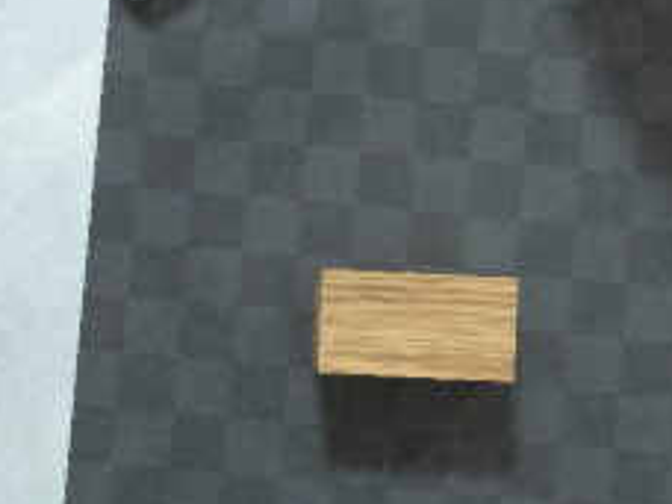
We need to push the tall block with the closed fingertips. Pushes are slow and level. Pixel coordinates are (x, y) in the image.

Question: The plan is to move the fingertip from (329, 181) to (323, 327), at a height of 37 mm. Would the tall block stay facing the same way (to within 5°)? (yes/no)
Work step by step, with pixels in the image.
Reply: In the image, it goes mostly down.
The center of mass is at (410, 323).
The push's line passes left of the center of mass.
Pushing down, left of the center of mass, turns it counterclockwise.
Answer: no
